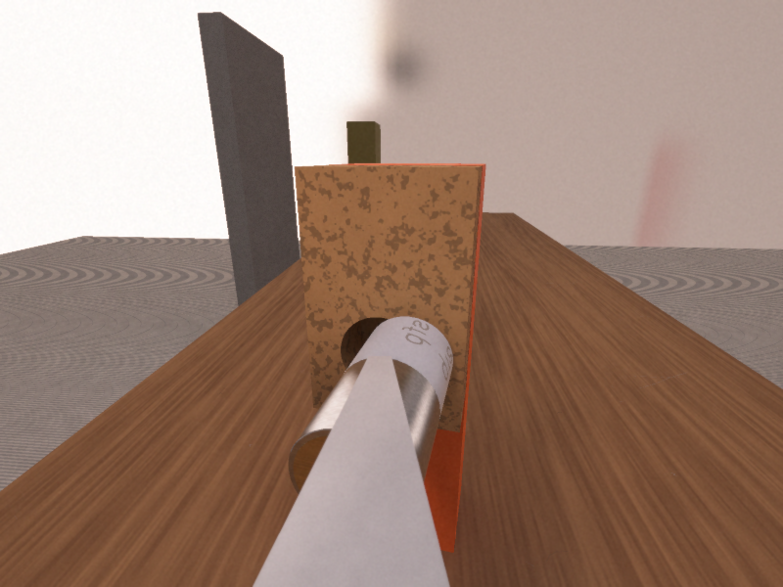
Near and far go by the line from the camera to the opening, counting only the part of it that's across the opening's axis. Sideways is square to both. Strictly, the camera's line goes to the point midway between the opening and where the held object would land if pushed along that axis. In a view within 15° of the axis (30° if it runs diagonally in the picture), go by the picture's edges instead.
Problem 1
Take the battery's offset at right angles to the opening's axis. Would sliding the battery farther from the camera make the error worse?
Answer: No
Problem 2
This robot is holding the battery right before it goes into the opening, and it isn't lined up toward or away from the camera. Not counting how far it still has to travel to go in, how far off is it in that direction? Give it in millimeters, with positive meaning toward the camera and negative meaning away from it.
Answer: +8 mm
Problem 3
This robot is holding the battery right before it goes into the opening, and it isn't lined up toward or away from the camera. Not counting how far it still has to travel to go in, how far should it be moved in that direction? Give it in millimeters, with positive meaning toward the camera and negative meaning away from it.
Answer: -8 mm
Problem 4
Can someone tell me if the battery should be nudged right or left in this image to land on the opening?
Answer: It should be nudged left.
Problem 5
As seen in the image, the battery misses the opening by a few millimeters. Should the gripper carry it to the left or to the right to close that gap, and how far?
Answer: To the left, 10 mm
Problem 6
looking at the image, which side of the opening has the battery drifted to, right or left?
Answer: right
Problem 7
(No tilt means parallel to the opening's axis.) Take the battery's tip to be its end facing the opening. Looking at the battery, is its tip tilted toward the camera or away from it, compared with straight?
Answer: toward
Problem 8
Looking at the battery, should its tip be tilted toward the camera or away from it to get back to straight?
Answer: away
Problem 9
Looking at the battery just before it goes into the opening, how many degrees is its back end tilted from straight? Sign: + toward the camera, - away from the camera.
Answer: -3°
